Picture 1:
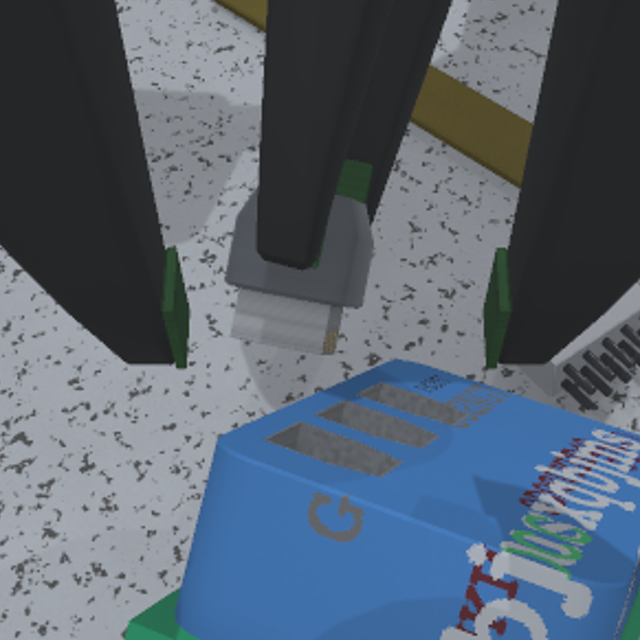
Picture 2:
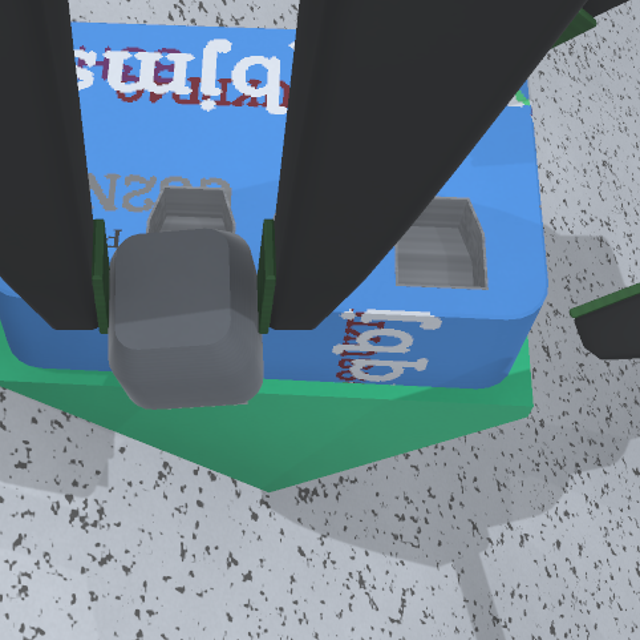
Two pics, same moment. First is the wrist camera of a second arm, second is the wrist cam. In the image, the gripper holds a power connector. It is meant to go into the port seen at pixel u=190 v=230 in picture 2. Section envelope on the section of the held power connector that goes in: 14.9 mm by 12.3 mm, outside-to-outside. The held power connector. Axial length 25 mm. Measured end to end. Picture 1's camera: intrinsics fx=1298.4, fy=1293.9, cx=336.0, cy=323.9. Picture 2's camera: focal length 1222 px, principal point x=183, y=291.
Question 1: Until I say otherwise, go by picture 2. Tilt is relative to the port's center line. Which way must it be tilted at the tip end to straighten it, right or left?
left
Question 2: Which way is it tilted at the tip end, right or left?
right
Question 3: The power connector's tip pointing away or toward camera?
away
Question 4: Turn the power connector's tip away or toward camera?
toward
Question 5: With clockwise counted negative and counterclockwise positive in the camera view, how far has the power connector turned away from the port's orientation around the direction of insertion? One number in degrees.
+4°
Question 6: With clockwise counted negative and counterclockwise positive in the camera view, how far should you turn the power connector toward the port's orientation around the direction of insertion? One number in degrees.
-4°
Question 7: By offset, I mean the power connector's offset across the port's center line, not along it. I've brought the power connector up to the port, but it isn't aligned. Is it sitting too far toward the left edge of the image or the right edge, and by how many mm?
The right edge, 1 mm
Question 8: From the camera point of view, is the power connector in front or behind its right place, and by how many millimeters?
In front, 23 mm
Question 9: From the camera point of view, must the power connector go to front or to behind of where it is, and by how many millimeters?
To behind, 23 mm
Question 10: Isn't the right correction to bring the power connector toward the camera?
No
